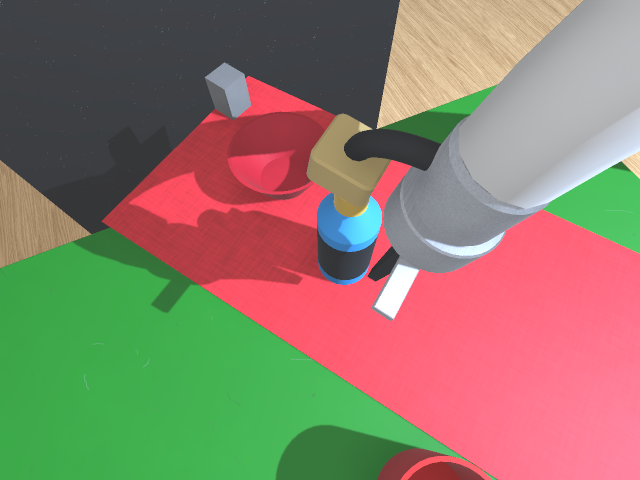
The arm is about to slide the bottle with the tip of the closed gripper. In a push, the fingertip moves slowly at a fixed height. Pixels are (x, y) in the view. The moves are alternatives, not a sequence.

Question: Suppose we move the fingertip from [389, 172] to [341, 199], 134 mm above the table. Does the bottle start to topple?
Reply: Yes

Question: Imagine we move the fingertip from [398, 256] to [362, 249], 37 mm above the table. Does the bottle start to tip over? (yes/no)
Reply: no
